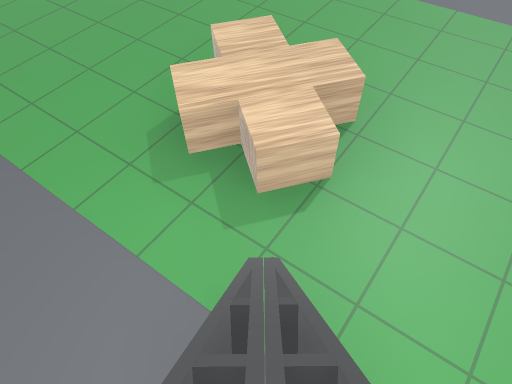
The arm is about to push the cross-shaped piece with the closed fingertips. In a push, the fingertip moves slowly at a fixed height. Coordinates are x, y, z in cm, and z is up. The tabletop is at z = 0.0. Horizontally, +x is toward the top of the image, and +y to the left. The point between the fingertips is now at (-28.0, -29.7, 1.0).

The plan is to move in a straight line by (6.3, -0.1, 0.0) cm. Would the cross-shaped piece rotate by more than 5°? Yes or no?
No

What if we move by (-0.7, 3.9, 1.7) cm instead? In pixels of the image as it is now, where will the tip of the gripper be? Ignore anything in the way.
(108, 276)

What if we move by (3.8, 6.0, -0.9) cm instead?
(103, 198)

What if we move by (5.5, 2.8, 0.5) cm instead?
(186, 138)

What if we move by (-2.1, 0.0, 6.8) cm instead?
(262, 194)
